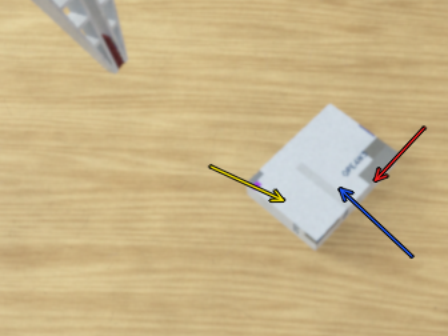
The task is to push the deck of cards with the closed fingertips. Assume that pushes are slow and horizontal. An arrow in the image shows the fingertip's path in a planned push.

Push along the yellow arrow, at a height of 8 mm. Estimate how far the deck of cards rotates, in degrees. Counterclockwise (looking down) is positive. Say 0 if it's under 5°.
22

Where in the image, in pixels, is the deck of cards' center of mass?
(323, 173)

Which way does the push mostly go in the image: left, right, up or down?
right
